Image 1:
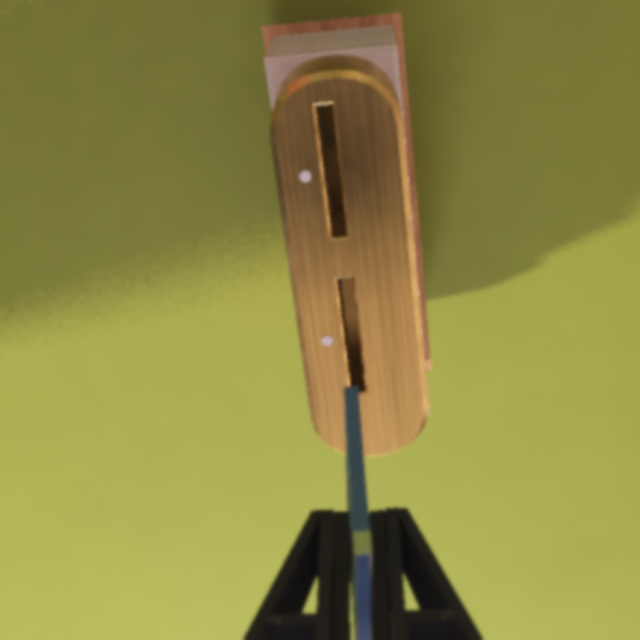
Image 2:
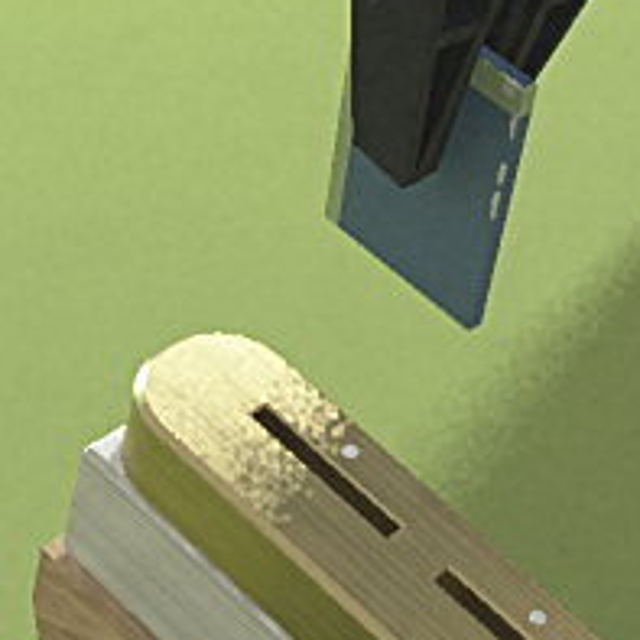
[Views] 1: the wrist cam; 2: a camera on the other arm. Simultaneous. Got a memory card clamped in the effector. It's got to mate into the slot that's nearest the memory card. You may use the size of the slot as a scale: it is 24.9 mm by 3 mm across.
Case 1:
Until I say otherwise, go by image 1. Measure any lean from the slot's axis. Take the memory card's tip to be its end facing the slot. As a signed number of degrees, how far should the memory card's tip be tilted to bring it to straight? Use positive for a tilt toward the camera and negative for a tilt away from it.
-7°
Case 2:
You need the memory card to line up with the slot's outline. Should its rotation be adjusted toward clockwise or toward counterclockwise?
It should be adjusted toward counterclockwise.
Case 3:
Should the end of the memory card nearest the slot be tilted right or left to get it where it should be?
right
